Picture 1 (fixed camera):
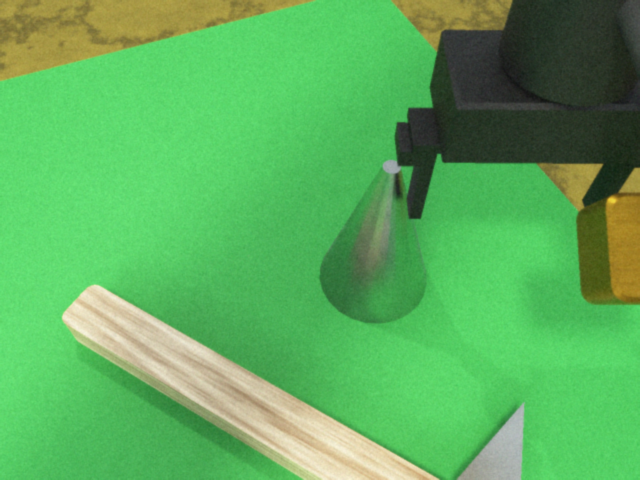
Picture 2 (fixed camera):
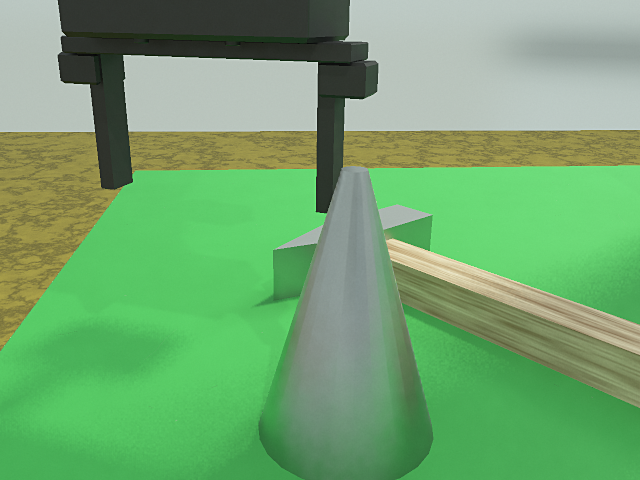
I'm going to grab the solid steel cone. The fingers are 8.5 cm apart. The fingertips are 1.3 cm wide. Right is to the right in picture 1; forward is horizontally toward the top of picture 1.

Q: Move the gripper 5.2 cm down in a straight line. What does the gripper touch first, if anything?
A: The solid steel cone
